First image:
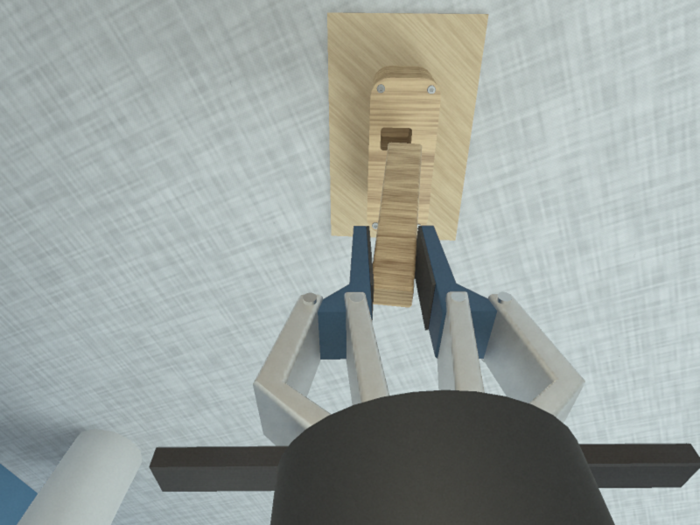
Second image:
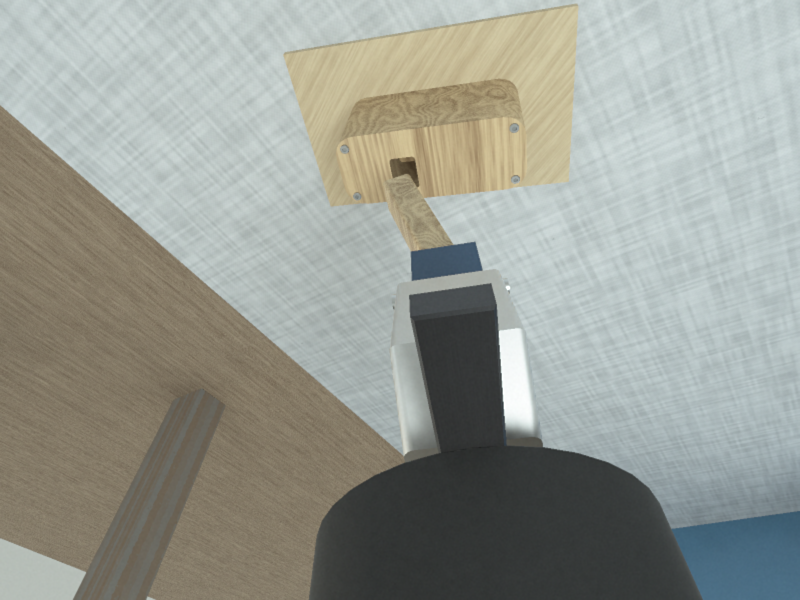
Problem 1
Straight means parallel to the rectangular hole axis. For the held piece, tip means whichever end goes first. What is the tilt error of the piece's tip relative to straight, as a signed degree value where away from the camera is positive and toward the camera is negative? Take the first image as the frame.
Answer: -21°
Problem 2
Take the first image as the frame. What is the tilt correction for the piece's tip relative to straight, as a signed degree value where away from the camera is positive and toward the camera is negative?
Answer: +21°
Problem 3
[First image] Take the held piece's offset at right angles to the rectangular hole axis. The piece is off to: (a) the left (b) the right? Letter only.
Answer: b
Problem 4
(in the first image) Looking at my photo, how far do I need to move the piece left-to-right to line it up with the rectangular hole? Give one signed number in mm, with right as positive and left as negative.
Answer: -3.8 mm
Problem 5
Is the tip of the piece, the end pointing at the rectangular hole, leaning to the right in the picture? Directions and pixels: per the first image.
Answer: Yes
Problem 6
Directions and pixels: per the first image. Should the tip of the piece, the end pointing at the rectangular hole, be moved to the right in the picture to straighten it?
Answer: No
